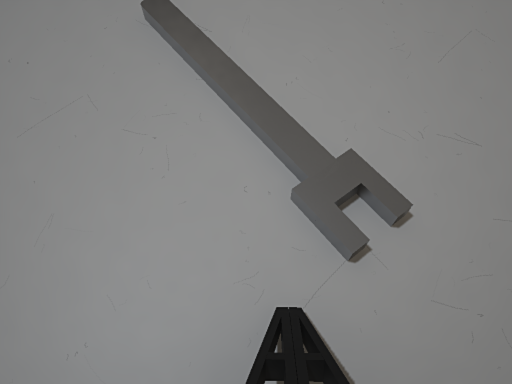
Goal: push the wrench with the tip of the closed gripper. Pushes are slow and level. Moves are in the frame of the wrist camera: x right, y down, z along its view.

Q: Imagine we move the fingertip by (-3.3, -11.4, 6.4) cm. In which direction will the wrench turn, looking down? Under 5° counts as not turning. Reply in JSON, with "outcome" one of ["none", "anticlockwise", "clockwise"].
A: {"outcome": "clockwise"}

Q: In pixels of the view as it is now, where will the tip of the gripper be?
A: (217, 63)

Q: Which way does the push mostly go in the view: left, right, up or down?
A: up

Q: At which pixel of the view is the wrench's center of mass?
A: (254, 106)

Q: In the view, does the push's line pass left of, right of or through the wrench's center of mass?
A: Left of it
